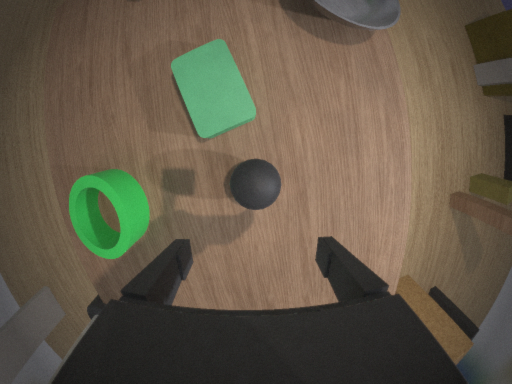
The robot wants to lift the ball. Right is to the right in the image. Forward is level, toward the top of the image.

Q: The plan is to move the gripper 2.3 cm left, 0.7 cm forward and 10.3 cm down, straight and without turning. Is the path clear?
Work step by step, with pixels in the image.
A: Path of the gripper's tip: (254, 251) to (229, 191)
Height above the table: 12.5 cm to 2.3 cm
After 8.3 cm, a finger hits the ball at (271, 191).
Answer: No
